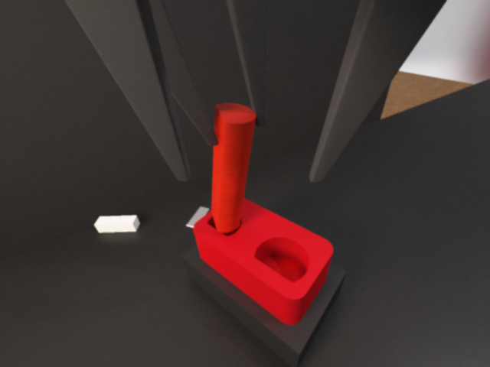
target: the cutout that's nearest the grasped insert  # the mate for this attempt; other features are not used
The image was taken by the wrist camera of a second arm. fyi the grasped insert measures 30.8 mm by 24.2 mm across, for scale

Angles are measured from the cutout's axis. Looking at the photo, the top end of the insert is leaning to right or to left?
right
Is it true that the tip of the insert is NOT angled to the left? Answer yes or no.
no
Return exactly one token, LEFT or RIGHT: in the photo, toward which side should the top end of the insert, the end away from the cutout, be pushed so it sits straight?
LEFT
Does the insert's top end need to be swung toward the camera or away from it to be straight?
The top end needs to be swung away from the camera.
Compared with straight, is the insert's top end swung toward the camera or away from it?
The top end is swung toward the camera.
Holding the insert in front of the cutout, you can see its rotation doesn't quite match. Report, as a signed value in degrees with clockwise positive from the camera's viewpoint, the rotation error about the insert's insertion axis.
+31.4 degrees
